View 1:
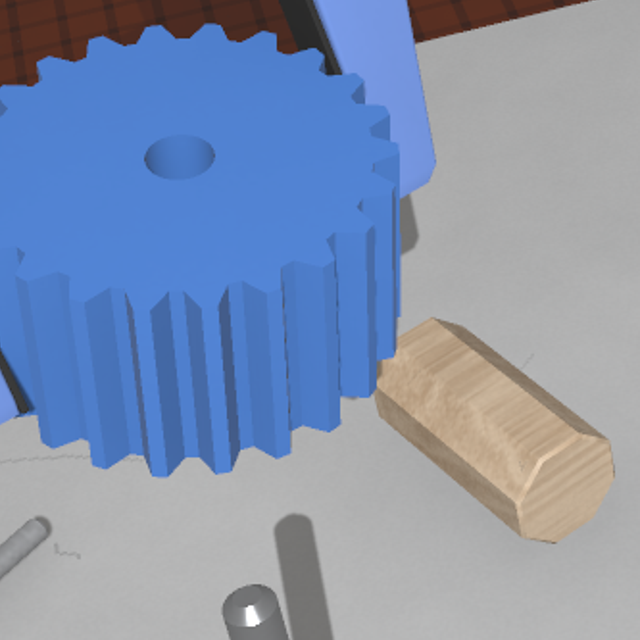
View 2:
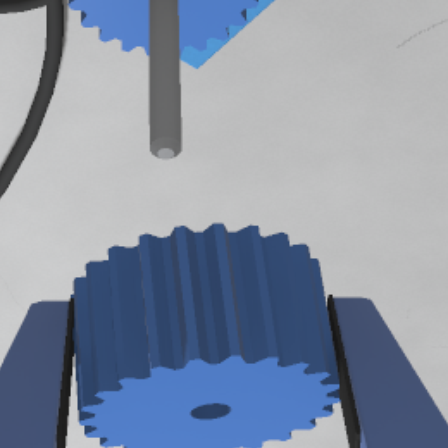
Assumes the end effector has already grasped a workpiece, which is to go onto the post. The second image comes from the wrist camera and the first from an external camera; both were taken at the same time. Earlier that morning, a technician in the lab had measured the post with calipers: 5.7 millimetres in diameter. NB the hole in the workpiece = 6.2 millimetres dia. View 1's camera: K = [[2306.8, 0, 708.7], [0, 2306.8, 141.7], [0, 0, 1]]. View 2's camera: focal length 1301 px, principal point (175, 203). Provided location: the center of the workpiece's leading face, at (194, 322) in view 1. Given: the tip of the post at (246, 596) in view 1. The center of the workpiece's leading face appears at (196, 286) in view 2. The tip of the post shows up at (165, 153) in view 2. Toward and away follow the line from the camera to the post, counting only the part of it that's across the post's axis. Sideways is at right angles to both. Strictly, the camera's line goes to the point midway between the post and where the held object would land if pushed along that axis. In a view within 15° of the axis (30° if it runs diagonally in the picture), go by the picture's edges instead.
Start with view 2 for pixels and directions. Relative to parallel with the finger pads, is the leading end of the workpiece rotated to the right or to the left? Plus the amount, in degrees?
5° left
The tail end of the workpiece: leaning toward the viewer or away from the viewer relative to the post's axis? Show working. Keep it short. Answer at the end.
If it were straight, the workpiece would be seen about 54° from end-on
It's seen about 63° from end-on
Its tail end leans 63 - 54 = 9° away from the viewer, so its leading end points toward the viewer
Answer: away
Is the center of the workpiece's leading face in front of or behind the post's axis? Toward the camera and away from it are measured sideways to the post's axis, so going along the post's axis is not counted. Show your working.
View 2: leading end at (196, 286), post at (165, 153)
View 1: leading end at (194, 322), post at (246, 596)
Let g be the gap along the axis, d the offset away from view 2's camera, and s the offset to the right in view 2
s ≈ 4.5 mm
In view 2 it looks 20.8 mm out along the axis: 0.74 g + 0.67 d - 0.01 s = 20.8
In view 1 it looks 26.4 mm out along the axis: 0.7 g - 0.66 d + 0.26 s = 26.4
Solving: g = 32.0 mm, d = -4.3 mm
Answer: in front
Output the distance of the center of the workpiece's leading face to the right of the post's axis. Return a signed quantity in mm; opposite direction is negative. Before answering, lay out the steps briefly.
Leading end at (196, 286), post at (165, 153)
Gap along the axis ≈ 31.9 mm
Pushed straight on, it lands at (191, 136)
Its miss has a component of 25.8 px to the right
Scale that way ≈ 5.76 px/mm
Offset = 25.8 / 5.76 = 4.5 mm
Answer: 4.5
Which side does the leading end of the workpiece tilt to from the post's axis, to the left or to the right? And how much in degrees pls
4° left
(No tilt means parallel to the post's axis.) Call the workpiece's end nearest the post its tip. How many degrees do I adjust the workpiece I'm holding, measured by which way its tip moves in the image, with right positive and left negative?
4°
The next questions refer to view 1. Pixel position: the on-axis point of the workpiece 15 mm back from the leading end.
(184, 206)
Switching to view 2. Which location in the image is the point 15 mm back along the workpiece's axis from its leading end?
(206, 374)
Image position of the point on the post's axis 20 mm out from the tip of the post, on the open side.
(167, 244)
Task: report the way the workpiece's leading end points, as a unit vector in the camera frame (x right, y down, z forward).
[-0.10, -0.85, 0.51]
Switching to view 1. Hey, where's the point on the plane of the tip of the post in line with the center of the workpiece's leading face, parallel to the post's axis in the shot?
(260, 551)
